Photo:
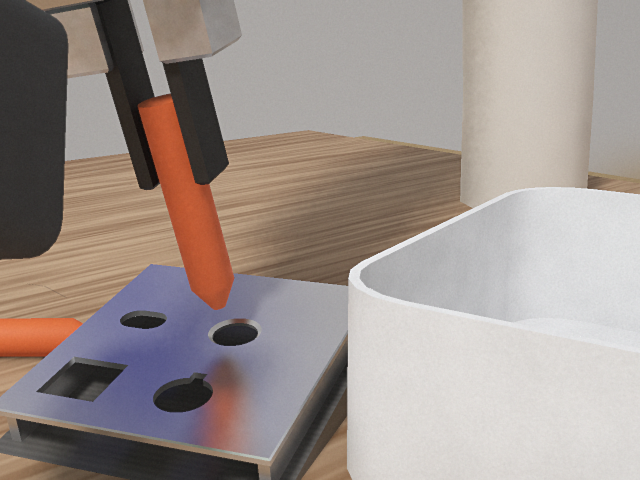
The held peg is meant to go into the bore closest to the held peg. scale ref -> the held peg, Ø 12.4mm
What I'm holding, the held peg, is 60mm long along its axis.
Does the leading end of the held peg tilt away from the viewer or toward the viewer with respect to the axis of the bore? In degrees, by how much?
3° toward
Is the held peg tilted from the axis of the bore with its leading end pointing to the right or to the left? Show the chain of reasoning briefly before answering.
Leading end at (219, 306)
50 mm back along its center line: (171, 136)
If it were straight, that would be at (197, 135)
The difference has a component of 25.9 px to the left
At about 3.93 px/mm, that's 25.9 / 3.93 = 6.6 mm
Its tail end leans asin(6.6 / 50) = 8° that way, so its leading end points to the right
=> right
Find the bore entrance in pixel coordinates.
(234, 331)
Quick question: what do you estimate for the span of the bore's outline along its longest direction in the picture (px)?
46
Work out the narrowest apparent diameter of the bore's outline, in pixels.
23
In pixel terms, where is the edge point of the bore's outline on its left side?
(212, 334)
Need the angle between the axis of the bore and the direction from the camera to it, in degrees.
60
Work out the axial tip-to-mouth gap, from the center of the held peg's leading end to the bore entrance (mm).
8.7
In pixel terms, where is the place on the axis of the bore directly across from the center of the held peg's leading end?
(231, 305)
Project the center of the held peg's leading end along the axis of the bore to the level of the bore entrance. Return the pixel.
(222, 333)
